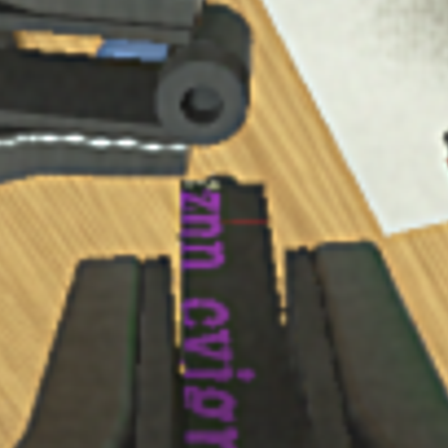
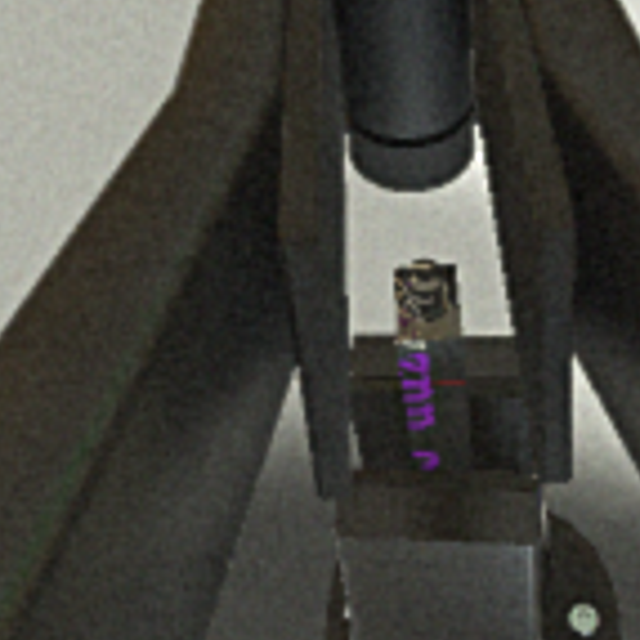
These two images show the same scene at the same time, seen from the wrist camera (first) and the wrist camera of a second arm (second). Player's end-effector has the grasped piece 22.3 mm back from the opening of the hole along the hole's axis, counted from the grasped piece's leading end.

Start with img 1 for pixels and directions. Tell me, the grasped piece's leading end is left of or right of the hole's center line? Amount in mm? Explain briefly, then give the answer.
Tip at (219, 188), hole at (202, 105)
Gap along the axis ≈ 22.3 mm
Pushed straight in, it lands at (228, 106)
Its miss has a component of 26.1 px right
Scale that way ≈ 7.69 px/mm
Offset = 26.1 / 7.69 = 3.4 mm
So: Right, 3.4 mm
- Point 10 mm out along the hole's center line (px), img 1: (196, 139)
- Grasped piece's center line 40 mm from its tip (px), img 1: (237, 417)
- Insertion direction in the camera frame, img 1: [0.07, -0.46, 0.89]
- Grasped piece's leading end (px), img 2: (424, 274)
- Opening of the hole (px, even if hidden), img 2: (412, 146)
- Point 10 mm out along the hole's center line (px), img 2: (418, 219)
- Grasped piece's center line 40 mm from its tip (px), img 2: (444, 463)
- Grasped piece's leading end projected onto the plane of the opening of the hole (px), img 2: (412, 121)
